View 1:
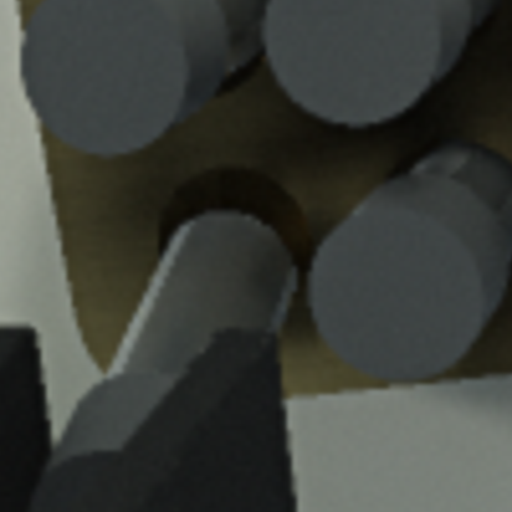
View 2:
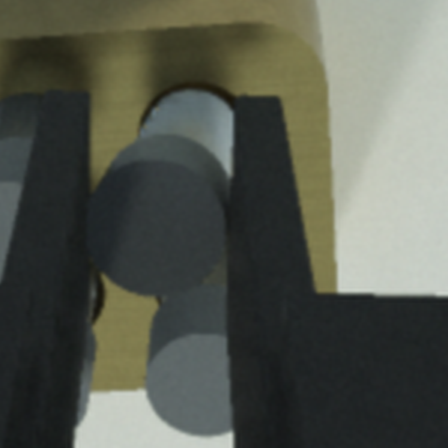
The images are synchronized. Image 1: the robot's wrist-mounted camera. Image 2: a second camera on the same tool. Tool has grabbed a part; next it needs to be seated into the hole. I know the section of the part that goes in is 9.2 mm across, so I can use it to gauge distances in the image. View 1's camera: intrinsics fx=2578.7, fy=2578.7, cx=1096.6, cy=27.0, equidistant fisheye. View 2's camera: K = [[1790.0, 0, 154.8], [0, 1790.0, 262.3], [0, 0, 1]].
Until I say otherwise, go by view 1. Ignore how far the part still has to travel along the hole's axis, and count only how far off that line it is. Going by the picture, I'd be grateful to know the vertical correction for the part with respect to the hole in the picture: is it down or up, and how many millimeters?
Up, 1 mm
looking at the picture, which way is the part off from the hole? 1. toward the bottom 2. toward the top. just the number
1
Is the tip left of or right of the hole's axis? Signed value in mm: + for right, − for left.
0
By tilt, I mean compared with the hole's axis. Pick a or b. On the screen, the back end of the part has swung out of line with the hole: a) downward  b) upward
a
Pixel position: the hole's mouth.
[234, 246]
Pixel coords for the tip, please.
[232, 266]
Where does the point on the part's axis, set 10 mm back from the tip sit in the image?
[204, 332]
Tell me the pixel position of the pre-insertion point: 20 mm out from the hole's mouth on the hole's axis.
[149, 322]
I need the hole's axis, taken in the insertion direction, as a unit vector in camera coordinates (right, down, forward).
[-0.05, -0.16, 0.99]
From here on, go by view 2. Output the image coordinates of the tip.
[192, 135]
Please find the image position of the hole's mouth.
[196, 136]
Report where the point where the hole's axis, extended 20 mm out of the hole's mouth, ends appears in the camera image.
[191, 227]
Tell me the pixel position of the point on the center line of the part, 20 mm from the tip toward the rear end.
[173, 183]
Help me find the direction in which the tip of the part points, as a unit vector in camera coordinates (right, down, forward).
[0.10, -0.27, 0.96]
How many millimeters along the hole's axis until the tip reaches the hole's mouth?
2 mm
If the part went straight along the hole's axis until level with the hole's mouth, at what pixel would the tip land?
[193, 127]
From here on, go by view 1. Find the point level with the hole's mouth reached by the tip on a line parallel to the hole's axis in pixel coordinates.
[240, 259]
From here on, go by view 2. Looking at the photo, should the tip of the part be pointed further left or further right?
It should be pointed further left.
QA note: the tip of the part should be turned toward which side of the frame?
Left
